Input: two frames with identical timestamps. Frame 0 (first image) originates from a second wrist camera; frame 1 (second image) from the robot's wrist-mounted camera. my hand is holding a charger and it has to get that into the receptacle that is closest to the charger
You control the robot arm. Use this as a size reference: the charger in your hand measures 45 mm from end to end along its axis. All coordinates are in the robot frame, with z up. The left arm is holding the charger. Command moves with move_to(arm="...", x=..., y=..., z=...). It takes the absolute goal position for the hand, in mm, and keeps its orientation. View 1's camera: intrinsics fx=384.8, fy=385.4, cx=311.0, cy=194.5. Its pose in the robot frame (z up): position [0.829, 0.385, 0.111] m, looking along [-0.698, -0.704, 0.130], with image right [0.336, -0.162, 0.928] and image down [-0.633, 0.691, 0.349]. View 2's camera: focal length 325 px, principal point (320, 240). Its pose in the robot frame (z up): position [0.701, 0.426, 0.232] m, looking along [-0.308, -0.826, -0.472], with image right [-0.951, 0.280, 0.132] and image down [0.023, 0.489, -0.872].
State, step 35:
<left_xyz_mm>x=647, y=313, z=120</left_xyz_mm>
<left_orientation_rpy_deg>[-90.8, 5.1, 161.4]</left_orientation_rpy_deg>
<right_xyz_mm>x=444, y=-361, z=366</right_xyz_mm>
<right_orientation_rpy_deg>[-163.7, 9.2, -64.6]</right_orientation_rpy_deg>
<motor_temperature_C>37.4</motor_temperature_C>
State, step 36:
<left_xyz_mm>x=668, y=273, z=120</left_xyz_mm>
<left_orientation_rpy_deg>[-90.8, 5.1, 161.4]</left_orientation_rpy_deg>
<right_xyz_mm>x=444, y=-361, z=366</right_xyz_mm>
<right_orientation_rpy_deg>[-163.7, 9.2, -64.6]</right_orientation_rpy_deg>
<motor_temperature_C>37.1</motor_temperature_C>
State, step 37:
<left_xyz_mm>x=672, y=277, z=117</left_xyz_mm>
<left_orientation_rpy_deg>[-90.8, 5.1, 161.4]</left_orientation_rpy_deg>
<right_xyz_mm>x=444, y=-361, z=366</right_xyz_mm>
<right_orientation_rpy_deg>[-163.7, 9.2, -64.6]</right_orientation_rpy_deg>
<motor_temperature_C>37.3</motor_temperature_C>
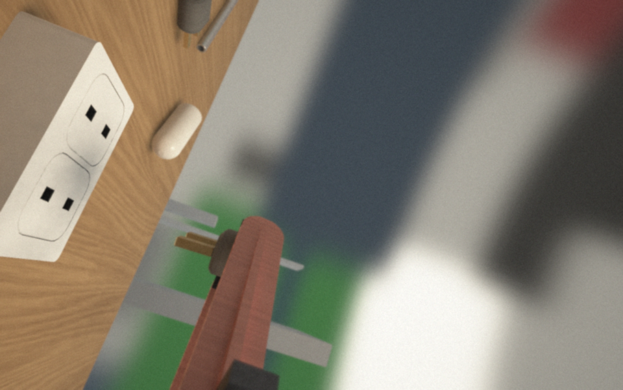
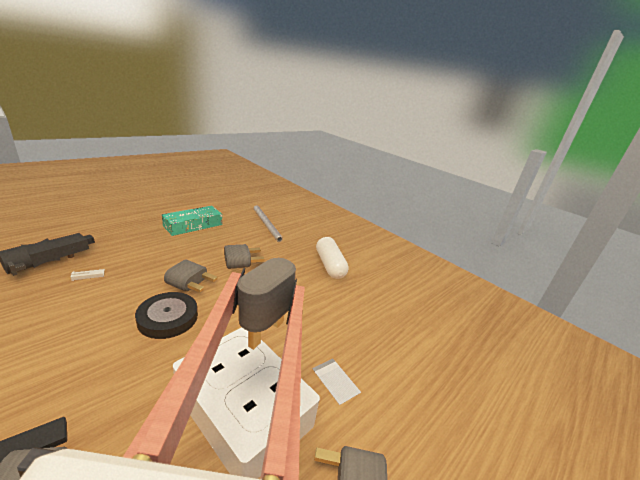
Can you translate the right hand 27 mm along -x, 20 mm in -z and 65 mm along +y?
move_to(arm="right", x=417, y=-296, z=346)
